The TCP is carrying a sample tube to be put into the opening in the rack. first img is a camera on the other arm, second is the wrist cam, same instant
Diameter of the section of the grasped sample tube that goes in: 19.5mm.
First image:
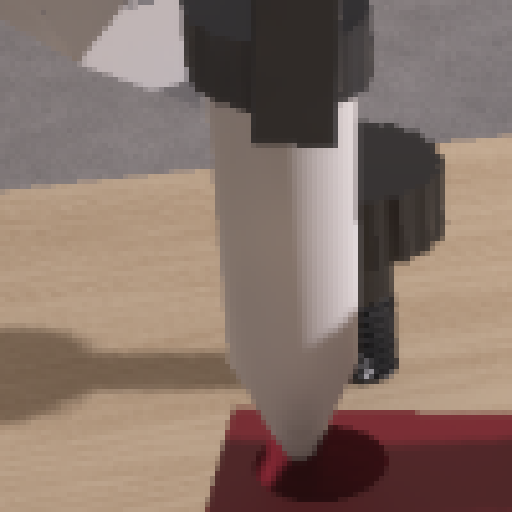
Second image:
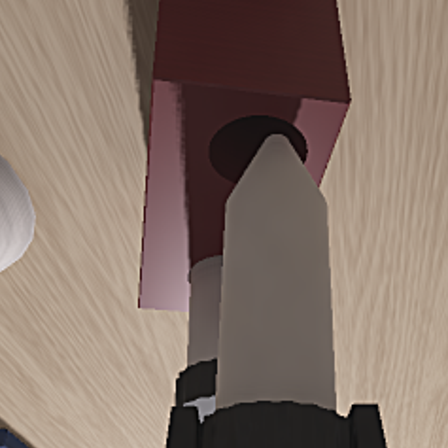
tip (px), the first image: (298, 448)
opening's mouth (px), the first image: (321, 462)
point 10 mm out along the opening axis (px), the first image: (316, 408)
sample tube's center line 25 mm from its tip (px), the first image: (291, 311)
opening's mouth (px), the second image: (258, 153)
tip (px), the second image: (276, 142)
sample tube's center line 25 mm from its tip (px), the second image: (276, 242)
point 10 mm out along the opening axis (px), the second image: (259, 189)
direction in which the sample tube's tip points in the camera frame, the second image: [0.02, -0.85, 0.52]
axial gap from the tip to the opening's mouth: 0.3 mm
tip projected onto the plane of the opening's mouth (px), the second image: (276, 141)
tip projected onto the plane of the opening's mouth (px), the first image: (298, 450)

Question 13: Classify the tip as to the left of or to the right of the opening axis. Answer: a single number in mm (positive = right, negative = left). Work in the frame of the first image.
-3.3

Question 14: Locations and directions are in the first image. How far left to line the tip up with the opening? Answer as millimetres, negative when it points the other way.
-3.3

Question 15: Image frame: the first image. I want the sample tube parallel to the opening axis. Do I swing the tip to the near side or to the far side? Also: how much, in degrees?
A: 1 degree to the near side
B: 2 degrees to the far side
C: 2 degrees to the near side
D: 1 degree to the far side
C

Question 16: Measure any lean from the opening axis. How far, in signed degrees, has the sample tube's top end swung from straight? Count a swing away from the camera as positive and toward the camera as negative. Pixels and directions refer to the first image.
-2°

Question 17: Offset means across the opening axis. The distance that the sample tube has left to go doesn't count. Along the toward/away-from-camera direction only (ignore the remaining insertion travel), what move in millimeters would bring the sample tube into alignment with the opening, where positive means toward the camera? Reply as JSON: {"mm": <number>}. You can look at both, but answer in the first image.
{"mm": 3.8}

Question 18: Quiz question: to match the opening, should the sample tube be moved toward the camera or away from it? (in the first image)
Toward it

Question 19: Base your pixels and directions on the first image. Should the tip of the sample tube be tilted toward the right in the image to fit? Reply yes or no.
yes

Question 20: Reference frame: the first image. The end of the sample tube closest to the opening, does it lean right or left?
It leans left.
